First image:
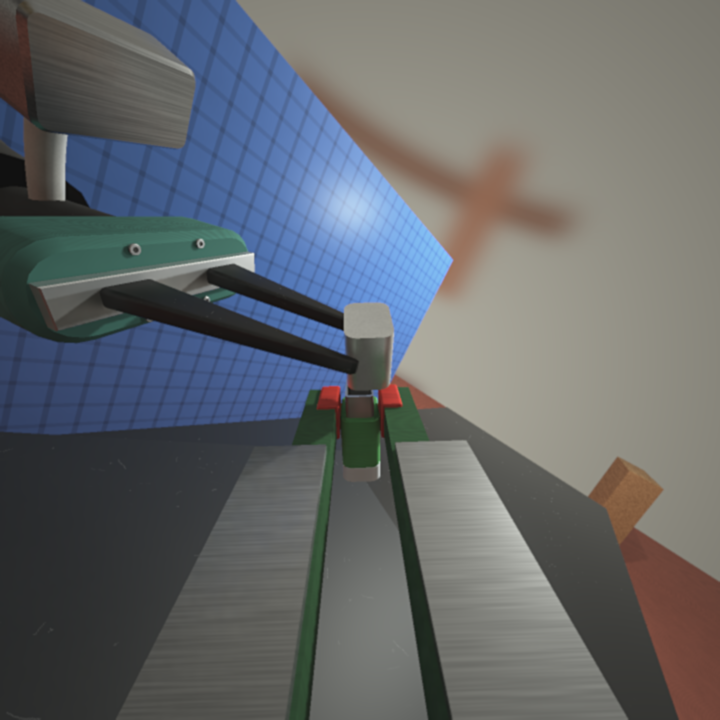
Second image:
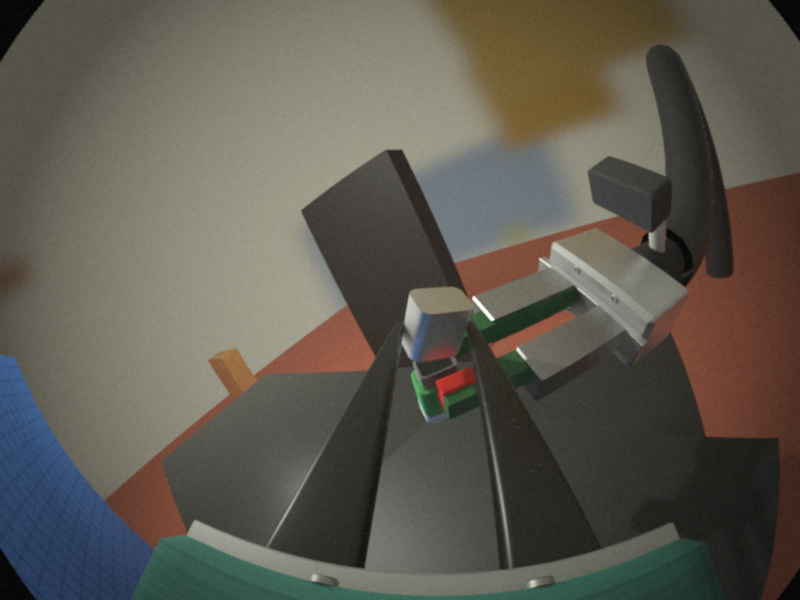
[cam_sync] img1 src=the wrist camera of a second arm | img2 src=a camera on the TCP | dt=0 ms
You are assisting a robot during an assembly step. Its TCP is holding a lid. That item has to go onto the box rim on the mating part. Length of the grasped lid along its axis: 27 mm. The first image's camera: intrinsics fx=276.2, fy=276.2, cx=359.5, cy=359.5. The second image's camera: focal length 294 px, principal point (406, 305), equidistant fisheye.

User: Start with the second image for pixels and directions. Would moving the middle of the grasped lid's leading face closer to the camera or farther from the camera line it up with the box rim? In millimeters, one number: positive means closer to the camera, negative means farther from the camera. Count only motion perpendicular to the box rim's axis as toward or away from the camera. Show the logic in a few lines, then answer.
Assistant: The second image: leading end at (429, 346), box rim at (434, 362)
The first image: leading end at (367, 370), box rim at (359, 386)
Let g be the gap along the axis, d the offset away from the second image's camera, and s the offset to the right in the second image
s ≈ -0.9 mm
In the second image it looks 8.3 mm out along the axis: 0.61 g + 0.79 d = 8.3
In the first image it looks 7.5 mm out along the axis: 0.9 g - 0.11 d - 0.42 s = 7.5
Solving: g = 8.4 mm, d = 4.0 mm
Final answer: 4.0
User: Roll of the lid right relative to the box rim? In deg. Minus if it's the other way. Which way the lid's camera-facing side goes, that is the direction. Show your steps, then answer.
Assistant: Across its leading end, its midline runs from (404, 350) to (453, 342)
Matched to the box rim, that would run from (404, 349) to (453, 342)
So it's rolled about 1° right
Final answer: 1
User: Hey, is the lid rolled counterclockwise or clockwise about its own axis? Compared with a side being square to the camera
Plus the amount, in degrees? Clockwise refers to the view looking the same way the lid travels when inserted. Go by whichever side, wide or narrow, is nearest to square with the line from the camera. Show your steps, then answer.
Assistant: Across its leading end, its midline runs from (404, 350) to (453, 342)
Square to the camera, that would run from (404, 339) to (455, 352)
So it's rolled about 34° counterclockwise
Final answer: Counterclockwise, 34°
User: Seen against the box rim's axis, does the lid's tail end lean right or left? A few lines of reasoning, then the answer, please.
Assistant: Leading end at (429, 346)
20 mm back along its center line: (438, 313)
If it were straight, that would be at (424, 316)
The difference has a component of 14.8 px right
At about 2.27 px/mm, that's 14.8 / 2.27 = 6.5 mm
Its tail end leans asin(6.5 / 20) = 19° that way, so its leading end points left
Final answer: Right
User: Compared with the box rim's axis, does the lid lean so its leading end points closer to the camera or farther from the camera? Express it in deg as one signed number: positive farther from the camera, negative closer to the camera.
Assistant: -6
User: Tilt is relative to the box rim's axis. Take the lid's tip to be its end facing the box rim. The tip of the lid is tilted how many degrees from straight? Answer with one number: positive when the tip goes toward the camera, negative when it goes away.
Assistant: +6°
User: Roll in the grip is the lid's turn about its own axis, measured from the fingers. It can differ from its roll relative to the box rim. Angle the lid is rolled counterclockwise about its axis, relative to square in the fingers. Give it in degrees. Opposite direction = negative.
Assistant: 24
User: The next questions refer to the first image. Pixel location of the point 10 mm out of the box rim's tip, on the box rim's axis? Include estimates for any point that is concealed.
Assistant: (358, 366)
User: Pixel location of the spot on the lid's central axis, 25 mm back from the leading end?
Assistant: (367, 323)
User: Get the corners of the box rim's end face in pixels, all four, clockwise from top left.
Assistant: (346, 378), (371, 377), (373, 396), (344, 397)
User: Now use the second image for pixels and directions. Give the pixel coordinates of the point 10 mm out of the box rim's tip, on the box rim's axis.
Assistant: (432, 350)
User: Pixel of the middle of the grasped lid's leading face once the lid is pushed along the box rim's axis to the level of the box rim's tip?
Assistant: (432, 356)
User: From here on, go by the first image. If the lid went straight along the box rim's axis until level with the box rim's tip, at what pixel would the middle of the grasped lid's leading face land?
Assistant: (367, 386)
